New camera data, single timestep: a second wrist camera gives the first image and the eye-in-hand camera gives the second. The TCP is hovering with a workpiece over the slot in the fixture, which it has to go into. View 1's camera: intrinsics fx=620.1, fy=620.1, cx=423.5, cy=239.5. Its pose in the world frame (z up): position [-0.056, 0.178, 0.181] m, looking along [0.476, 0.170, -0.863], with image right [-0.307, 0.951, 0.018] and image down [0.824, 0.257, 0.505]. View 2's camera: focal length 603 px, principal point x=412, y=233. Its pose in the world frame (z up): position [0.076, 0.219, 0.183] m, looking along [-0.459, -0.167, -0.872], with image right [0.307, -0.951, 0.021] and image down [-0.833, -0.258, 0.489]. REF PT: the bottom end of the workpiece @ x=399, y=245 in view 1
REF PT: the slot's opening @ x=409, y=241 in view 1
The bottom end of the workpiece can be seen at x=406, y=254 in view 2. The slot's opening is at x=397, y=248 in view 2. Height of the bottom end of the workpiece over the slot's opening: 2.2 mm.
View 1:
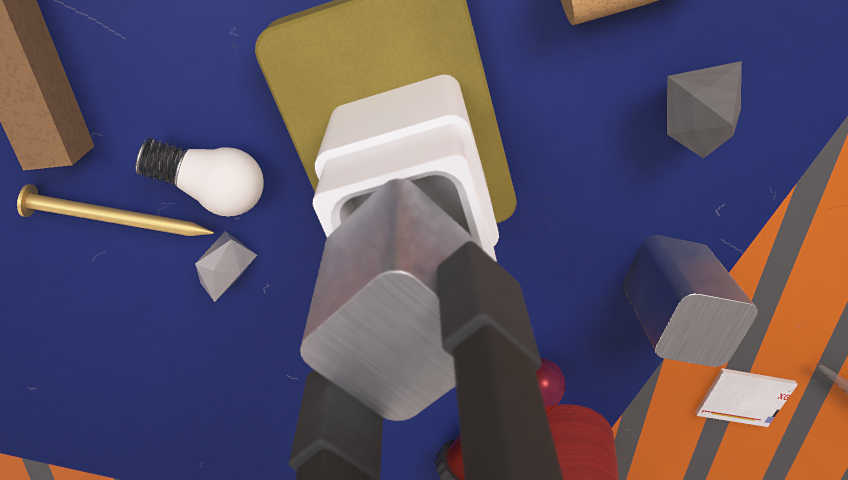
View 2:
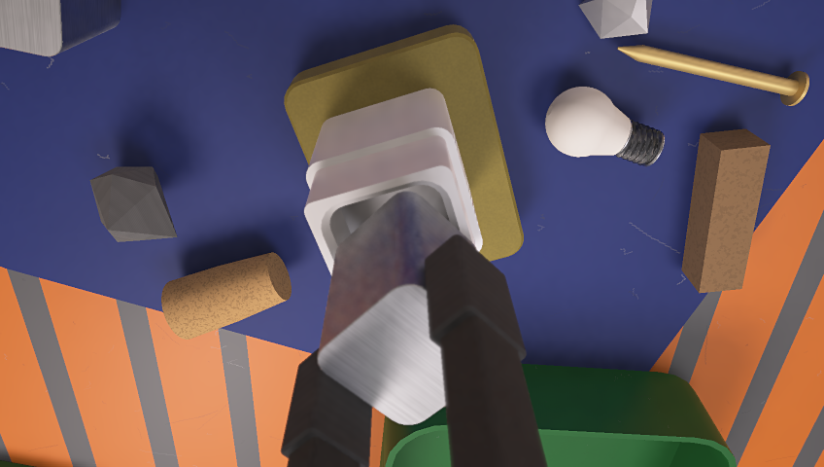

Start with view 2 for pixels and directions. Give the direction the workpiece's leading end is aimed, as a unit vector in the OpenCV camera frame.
[-0.02, -0.50, 0.87]

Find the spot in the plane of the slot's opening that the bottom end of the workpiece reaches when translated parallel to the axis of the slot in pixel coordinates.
x=406, y=249

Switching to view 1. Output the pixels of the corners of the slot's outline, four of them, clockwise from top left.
x=331, y=206, x=451, y=172, x=482, y=274, x=372, y=303

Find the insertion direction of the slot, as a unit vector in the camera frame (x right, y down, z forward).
[-0.02, -0.51, 0.86]

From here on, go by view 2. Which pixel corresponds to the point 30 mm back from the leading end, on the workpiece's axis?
x=408, y=342

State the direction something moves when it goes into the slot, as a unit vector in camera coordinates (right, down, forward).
[-0.02, -0.49, 0.87]

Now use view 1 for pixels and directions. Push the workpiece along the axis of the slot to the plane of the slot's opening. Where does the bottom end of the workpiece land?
x=399, y=240

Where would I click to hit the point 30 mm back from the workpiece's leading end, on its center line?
x=397, y=334

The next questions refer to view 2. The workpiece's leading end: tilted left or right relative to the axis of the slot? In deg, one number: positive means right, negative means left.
0

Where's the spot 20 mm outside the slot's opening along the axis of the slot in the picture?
x=397, y=300

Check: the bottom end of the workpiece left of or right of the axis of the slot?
right

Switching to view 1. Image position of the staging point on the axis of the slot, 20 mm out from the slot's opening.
x=409, y=295

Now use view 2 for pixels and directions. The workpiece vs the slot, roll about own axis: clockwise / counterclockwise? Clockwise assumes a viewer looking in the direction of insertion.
counterclockwise

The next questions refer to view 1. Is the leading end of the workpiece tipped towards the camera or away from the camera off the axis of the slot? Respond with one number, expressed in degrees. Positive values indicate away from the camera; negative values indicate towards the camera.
1
